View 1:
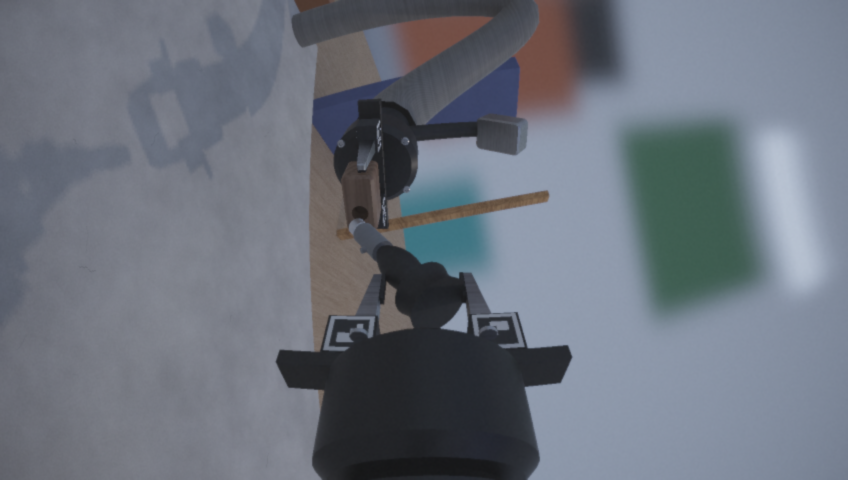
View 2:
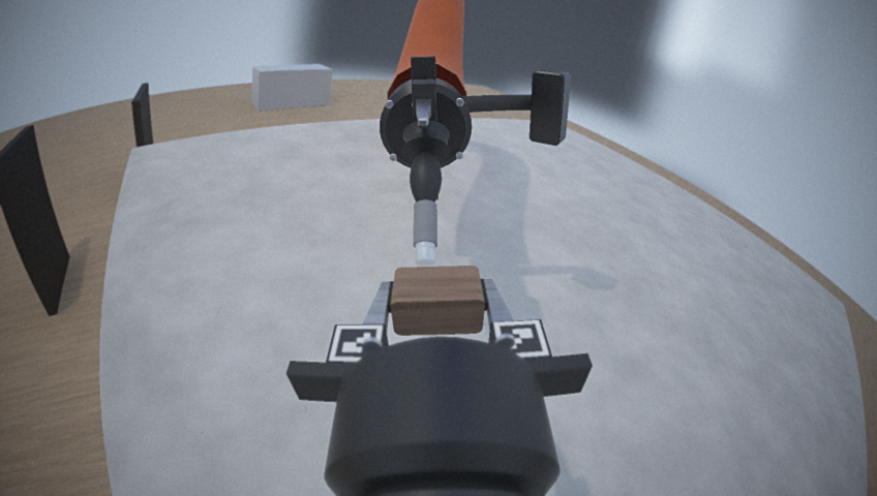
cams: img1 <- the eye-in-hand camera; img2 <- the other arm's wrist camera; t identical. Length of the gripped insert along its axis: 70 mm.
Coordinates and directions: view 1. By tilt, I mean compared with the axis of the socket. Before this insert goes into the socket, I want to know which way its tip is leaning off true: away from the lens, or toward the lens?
Away from the lens

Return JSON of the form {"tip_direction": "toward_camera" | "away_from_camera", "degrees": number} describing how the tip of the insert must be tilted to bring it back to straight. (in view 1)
{"tip_direction": "toward_camera", "degrees": 13}

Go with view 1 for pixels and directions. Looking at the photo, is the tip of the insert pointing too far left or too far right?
It's pointing too far left.
